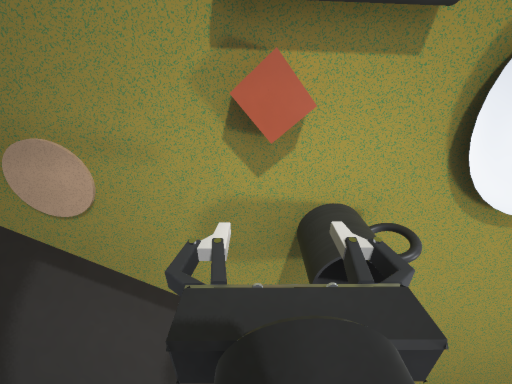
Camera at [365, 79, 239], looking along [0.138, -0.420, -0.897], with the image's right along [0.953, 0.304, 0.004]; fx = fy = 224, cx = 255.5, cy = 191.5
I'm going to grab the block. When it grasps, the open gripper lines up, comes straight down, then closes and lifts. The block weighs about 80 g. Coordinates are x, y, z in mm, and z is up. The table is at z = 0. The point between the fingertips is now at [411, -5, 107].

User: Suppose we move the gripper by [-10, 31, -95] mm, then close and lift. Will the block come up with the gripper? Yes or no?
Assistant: No

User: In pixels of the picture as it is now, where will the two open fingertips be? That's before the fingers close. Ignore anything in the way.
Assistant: [238, 147] and [307, 147]

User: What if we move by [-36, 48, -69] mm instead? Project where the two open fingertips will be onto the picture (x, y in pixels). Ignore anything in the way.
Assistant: [212, 127] and [293, 127]

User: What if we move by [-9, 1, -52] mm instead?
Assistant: [226, 191] and [304, 191]

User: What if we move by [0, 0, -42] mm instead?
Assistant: [235, 199] and [315, 199]

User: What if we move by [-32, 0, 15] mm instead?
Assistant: [179, 228] and [291, 228]

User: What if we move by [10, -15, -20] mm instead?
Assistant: [239, 231] and [325, 231]

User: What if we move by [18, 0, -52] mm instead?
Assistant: [254, 200] and [330, 199]

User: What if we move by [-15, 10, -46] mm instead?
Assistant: [222, 183] and [303, 183]

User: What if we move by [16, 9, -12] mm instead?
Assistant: [255, 215] and [349, 214]
